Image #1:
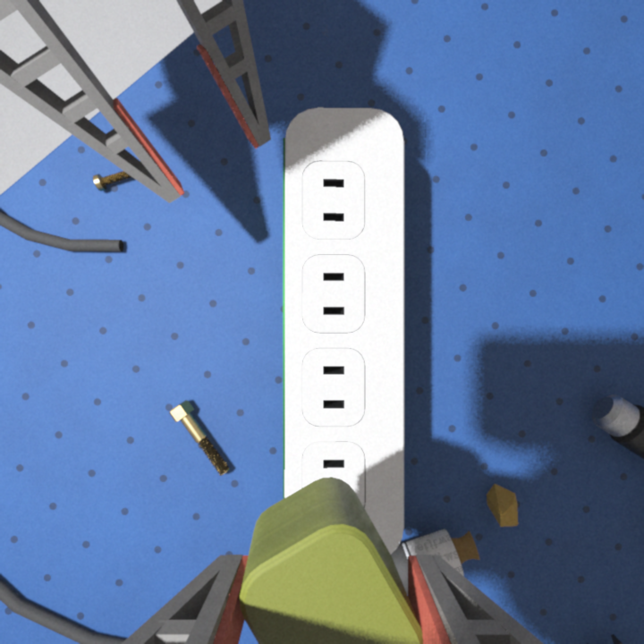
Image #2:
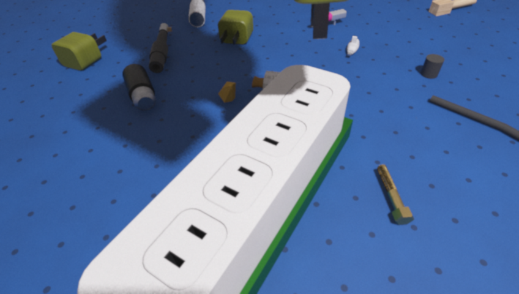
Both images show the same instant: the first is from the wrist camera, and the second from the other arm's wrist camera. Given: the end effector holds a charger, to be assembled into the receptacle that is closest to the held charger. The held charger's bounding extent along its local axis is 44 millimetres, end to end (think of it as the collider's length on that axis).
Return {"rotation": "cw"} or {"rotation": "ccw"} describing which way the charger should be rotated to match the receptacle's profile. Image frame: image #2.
{"rotation": "cw"}
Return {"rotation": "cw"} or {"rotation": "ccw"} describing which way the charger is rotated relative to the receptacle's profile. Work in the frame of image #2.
{"rotation": "ccw"}
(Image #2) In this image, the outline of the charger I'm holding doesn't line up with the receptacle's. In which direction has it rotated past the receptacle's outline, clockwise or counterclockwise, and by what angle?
Counterclockwise, 29°.
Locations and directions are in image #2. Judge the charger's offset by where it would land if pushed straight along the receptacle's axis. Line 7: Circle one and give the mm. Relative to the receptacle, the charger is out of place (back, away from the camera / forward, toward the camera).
Forward, toward the camera, 7 mm
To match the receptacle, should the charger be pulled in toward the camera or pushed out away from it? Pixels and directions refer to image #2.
Pushed out
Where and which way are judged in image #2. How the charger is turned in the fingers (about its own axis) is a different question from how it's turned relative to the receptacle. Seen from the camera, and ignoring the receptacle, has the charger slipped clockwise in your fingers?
No
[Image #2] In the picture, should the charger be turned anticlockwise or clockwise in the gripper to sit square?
clockwise
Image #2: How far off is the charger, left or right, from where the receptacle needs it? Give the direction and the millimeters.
3 mm right
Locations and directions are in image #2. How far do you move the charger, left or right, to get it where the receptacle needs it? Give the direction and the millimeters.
3 mm left
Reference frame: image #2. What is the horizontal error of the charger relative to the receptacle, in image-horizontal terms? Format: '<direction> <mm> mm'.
right 3 mm
